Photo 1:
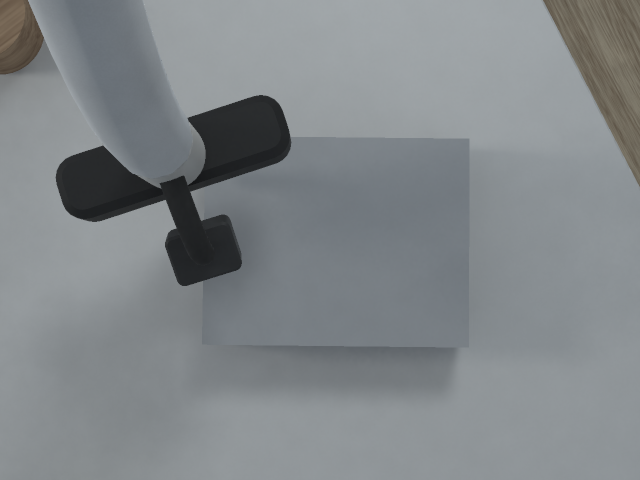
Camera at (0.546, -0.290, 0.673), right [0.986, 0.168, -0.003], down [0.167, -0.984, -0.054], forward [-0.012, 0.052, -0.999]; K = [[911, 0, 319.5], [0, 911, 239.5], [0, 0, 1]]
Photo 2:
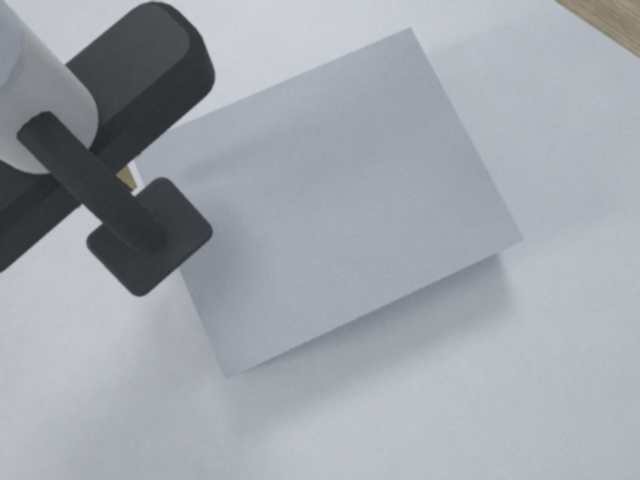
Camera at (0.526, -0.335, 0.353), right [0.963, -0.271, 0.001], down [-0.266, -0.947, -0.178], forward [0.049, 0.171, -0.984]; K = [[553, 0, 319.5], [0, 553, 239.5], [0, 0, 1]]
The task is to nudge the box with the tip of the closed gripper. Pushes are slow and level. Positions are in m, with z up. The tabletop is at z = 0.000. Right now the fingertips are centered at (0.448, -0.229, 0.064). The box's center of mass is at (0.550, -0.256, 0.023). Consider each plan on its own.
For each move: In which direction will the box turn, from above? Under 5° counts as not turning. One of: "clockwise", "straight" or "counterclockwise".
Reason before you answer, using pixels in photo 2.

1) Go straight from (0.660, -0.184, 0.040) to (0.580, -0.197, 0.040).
Center of mass: (323, 202)
Path: (462, 39) to (343, 90)
Looking along the push, its line passes 0.054 m right of the center of mass.
Pushing on the right turns it counterclockwise.
Answer: counterclockwise

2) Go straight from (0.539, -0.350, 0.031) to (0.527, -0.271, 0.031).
Center of mass: (323, 202)
Path: (348, 358) to (292, 232)
Looking along the push, its line passes 0.025 m left of the center of mass.
Pushing on the left turns it clockwise.
Answer: clockwise

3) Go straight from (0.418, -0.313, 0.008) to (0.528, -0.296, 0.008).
Center of mass: (323, 202)
Path: (139, 352) to (305, 278)
Looking along the push, its line passes 0.036 m right of the center of mass.
Pushing on the right turns it counterclockwise.
Answer: counterclockwise

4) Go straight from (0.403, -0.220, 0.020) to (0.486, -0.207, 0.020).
Center of mass: (323, 202)
Path: (77, 212) to (202, 157)
Looking along the push, its line passes 0.058 m left of the center of mass.
Pushing on the left turns it clockwise.
Answer: clockwise

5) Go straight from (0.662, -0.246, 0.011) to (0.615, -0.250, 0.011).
Center of mass: (323, 202)
Path: (484, 147) to (417, 171)
Looking along the push, its line passes 0.001 m right of the center of mass.
That leaves almost no lever to turn it.
Answer: straight

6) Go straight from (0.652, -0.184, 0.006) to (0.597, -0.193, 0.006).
Center of mass: (323, 202)
Path: (439, 69) to (365, 101)
Looking along the push, its line passes 0.055 m right of the center of mass.
Pushing on the right turns it counterclockwise.
Answer: counterclockwise

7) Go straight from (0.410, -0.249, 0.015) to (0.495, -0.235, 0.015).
Center of mass: (323, 202)
Path: (99, 254) to (228, 197)
Looking along the push, its line passes 0.030 m left of the center of mass.
Pushing on the left turns it clockwise.
Answer: clockwise

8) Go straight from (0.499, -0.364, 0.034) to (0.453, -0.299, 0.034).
Center of mass: (323, 202)
Path: (286, 404) to (179, 313)
Looking along the push, its line passes 0.104 m left of the center of mass.
Pushing on the left turns it clockwise.
Answer: clockwise
